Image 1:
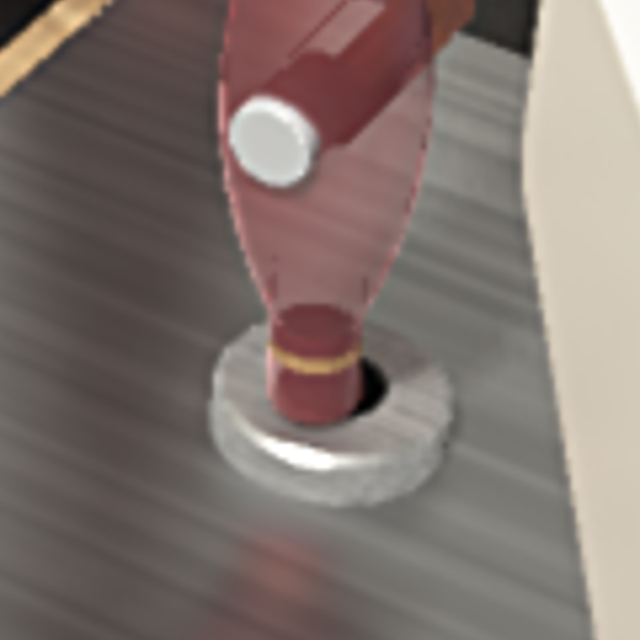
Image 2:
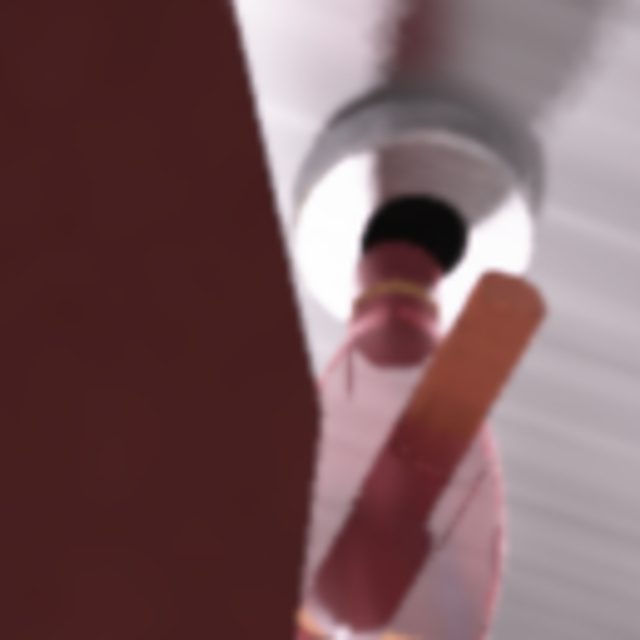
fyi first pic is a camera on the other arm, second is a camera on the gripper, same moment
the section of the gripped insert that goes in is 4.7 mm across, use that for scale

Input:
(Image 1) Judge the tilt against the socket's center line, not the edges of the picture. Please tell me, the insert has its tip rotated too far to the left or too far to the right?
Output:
Too far to the right.
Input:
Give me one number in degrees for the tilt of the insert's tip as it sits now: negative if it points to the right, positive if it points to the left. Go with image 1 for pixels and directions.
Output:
-3°
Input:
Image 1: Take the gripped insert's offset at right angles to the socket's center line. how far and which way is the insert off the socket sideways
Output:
1.0 mm left
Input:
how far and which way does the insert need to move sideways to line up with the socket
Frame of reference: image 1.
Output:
1.0 mm right
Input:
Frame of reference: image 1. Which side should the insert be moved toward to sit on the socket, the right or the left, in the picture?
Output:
right
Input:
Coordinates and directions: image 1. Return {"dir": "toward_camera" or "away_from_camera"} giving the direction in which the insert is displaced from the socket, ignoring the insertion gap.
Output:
{"dir": "toward_camera"}
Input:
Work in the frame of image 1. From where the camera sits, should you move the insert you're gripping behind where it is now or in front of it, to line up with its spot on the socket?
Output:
Behind
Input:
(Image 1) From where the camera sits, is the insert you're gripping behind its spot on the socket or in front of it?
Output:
In front
